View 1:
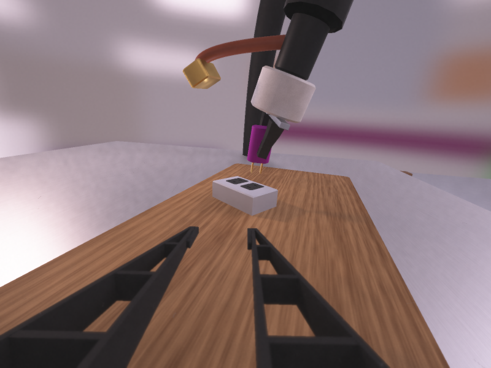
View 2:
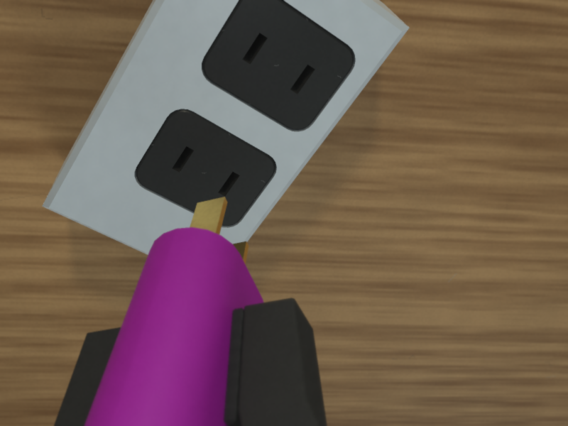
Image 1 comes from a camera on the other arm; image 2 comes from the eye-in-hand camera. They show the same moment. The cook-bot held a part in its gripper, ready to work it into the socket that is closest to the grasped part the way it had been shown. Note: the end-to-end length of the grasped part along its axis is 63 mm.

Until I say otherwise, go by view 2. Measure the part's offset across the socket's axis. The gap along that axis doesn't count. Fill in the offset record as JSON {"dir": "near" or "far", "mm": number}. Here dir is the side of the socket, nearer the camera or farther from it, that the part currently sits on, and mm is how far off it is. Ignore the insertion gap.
{"dir": "far", "mm": 2.5}
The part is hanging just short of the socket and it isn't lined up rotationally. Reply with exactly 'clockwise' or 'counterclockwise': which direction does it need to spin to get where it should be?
counterclockwise
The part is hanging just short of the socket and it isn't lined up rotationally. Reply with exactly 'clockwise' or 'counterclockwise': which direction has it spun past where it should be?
clockwise
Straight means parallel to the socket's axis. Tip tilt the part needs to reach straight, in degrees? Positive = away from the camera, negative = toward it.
+8°
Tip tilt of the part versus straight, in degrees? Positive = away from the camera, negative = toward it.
-8°
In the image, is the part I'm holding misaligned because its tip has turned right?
Yes
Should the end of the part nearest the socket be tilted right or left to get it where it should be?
left
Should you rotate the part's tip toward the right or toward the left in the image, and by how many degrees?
Toward the left, 9°
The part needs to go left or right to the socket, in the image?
Left
